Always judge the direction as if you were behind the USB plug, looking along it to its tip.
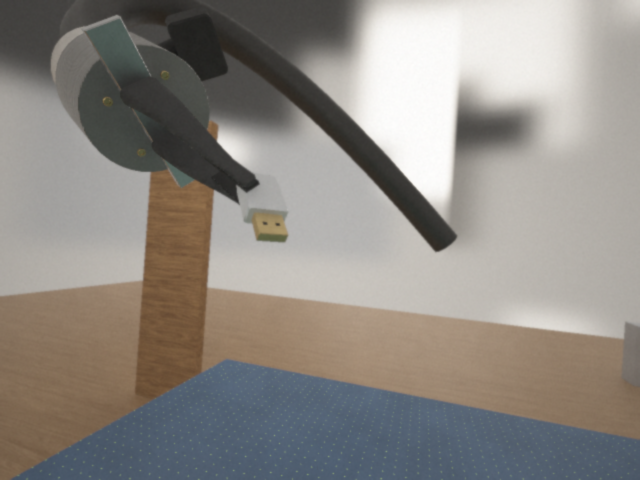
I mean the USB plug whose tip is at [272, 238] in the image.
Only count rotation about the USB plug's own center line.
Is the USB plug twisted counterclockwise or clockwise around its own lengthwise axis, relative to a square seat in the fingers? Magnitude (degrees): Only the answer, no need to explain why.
counterclockwise, 32.0 degrees

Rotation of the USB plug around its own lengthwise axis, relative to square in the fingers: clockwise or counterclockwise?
counterclockwise
